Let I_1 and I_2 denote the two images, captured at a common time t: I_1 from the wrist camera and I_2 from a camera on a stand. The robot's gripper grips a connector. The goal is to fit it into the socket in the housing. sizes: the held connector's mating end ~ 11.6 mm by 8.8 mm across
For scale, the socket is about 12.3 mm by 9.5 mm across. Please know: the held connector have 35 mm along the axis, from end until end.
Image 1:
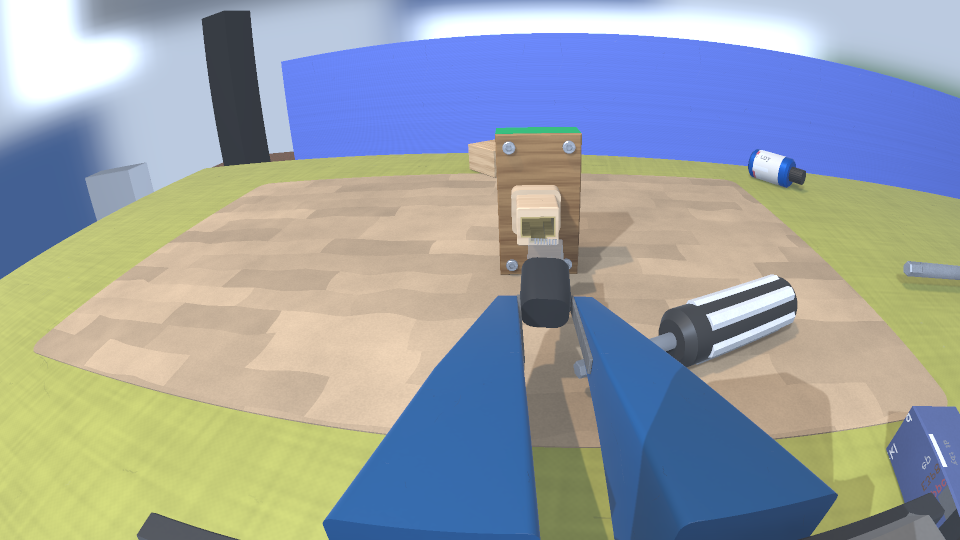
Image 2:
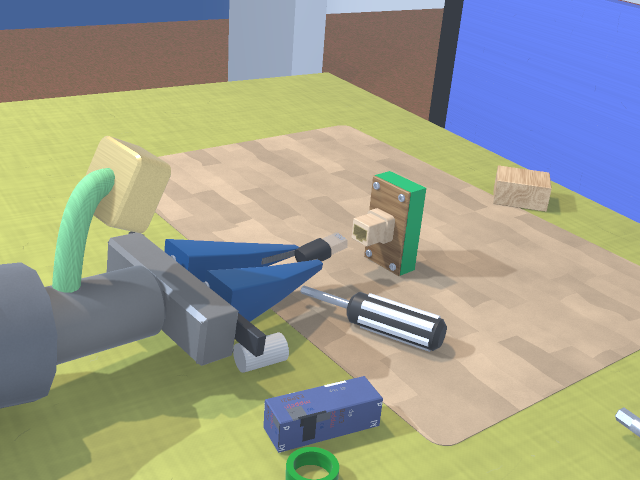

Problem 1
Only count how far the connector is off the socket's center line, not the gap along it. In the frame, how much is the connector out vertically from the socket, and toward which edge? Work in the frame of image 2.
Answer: 0.9 mm, toward the bottom edge

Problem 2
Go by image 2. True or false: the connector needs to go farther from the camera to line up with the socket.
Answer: True

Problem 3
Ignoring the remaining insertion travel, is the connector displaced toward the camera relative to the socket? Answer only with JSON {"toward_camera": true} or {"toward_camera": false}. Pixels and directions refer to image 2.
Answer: {"toward_camera": true}

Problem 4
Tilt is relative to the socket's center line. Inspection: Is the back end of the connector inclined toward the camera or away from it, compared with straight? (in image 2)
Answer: The back end is inclined 8° away from the camera.

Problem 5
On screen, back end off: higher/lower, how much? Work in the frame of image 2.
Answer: Lower, 5°
